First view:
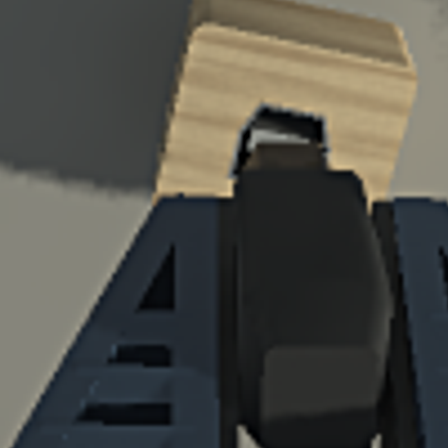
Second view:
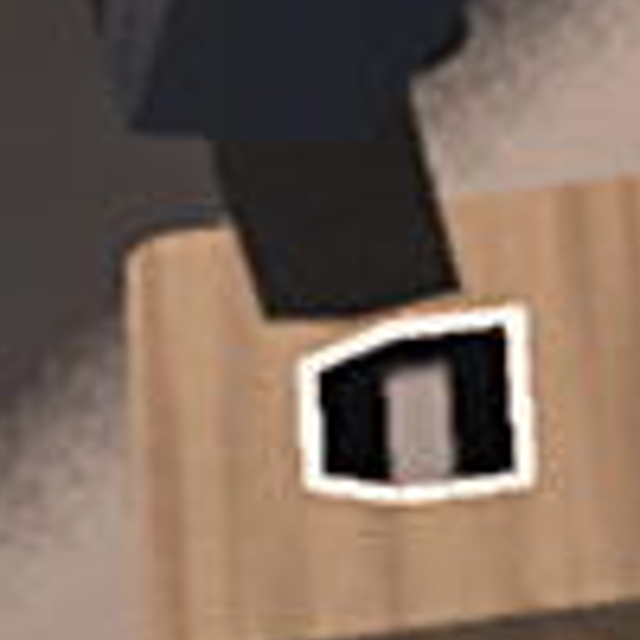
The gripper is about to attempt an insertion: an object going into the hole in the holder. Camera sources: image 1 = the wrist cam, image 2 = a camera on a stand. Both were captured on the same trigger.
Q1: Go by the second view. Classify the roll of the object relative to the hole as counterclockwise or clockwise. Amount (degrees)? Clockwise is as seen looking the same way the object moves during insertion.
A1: Counterclockwise, 11°
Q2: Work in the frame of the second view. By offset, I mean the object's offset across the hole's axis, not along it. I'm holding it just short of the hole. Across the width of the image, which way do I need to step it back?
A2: To the right.
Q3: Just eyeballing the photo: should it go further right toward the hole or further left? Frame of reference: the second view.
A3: It should go further right.
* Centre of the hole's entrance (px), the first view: (282, 148)
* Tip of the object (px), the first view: (287, 176)
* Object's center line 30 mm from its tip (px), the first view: (310, 343)
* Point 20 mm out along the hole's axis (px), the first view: (291, 239)
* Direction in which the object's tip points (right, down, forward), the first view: [-0.07, -0.35, 0.93]
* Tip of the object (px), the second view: (344, 251)
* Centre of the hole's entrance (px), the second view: (415, 411)
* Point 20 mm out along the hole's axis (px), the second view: (309, 32)
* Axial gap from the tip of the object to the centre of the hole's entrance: 0.0090 m
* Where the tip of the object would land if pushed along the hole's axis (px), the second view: (391, 417)
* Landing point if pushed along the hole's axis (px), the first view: (283, 139)
